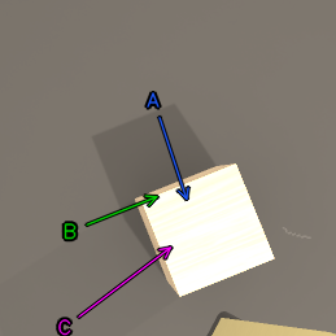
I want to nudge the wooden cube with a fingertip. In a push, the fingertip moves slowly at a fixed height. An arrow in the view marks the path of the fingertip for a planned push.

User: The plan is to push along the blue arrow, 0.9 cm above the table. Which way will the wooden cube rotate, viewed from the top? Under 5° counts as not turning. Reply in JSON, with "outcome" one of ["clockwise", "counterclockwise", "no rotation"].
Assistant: {"outcome": "no rotation"}
